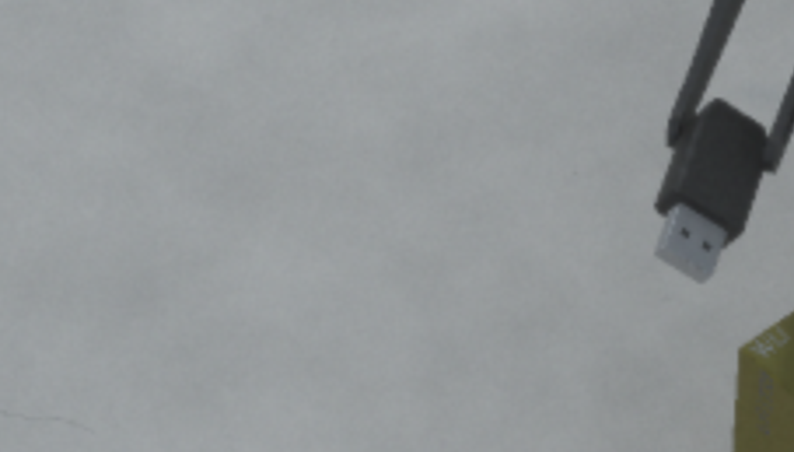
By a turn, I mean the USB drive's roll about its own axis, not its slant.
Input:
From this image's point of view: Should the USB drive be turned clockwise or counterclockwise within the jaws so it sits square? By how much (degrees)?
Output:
Counterclockwise, 31 degrees
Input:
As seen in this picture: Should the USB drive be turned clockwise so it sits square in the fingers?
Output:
No
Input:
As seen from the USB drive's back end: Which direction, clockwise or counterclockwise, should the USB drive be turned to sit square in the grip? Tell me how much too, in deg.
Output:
Clockwise, 31 degrees
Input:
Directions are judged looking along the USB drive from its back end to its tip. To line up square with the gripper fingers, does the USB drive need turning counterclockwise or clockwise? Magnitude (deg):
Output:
Clockwise, 31 degrees
